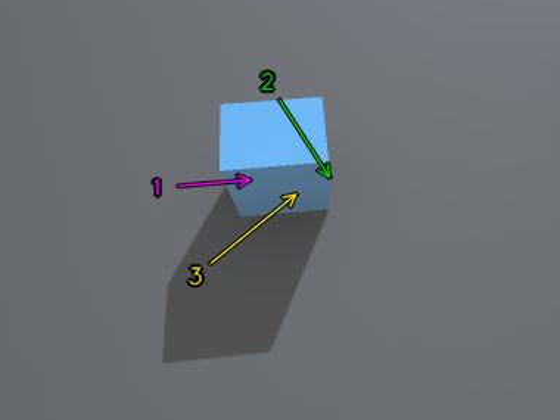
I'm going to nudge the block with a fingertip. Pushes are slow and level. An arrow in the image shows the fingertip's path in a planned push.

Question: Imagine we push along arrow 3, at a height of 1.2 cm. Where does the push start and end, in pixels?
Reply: From [210, 263] to [295, 194]

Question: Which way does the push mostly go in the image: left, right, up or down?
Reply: right

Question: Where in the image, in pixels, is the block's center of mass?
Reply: [279, 160]

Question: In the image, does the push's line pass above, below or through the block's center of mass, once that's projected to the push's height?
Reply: Below it

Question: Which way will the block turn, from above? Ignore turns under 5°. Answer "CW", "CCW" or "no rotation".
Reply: CCW
